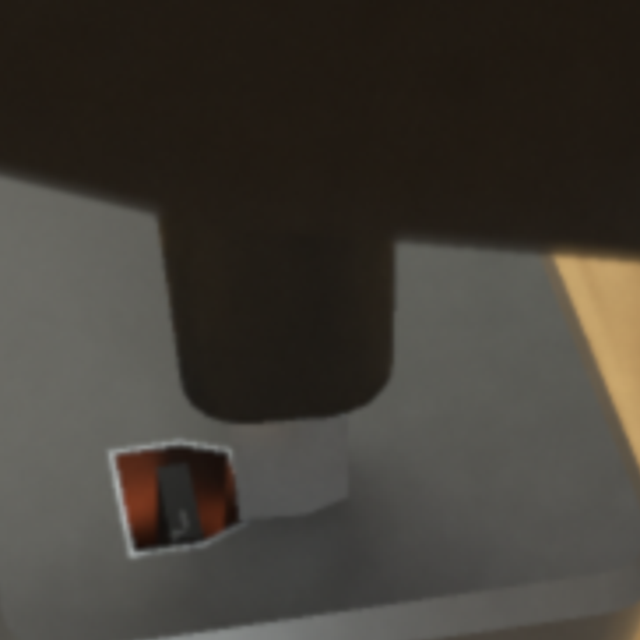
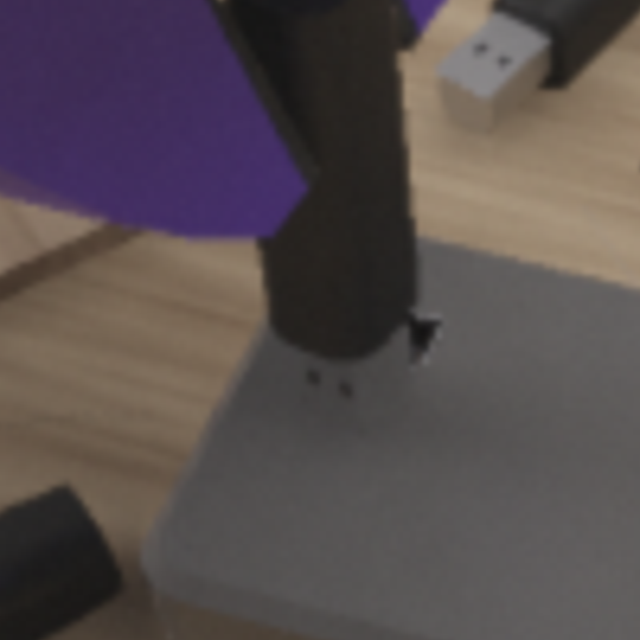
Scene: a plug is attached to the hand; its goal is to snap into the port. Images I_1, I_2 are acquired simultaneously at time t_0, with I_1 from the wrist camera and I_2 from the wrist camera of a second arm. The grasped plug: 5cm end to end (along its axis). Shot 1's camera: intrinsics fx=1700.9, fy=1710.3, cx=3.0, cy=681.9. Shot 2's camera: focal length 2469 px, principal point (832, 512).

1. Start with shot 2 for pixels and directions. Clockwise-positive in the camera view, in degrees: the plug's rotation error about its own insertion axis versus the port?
10°

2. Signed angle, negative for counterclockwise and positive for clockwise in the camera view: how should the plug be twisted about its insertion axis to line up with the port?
-10°

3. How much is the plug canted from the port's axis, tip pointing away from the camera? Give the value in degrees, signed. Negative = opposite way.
-6

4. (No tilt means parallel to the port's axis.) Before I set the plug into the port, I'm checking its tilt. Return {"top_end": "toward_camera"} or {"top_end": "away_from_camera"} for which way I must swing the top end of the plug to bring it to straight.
{"top_end": "toward_camera"}

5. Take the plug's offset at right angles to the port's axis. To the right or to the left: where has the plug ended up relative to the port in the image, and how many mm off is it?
To the left, 3.7 mm

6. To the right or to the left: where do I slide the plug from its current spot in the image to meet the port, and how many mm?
To the right, 3.7 mm

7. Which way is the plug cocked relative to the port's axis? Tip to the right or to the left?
left

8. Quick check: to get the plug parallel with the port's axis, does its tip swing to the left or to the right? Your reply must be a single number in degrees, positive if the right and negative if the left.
3

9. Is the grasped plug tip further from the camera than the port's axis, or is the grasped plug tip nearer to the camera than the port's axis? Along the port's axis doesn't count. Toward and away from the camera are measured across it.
nearer

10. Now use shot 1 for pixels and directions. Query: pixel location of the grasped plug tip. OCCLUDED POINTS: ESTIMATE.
(291, 469)

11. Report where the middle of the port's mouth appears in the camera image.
(179, 494)

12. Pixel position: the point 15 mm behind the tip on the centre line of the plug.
(282, 321)

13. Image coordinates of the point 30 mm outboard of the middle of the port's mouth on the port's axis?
(187, 152)

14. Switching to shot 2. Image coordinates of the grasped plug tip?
(356, 400)

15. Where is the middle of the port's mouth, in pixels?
(385, 341)

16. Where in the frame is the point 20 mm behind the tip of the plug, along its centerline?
(338, 246)

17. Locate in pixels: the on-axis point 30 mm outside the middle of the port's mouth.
(347, 126)

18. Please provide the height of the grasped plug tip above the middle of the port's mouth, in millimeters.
0.6

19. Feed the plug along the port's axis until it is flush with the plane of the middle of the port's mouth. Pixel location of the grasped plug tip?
(357, 404)

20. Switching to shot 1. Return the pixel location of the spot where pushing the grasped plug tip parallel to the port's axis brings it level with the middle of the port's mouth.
(291, 475)

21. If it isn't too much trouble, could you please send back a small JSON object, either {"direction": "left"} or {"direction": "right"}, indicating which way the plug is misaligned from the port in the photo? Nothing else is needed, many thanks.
{"direction": "right"}

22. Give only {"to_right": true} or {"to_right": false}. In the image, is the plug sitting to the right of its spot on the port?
{"to_right": true}

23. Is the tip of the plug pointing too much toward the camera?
No

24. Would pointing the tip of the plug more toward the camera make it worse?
No
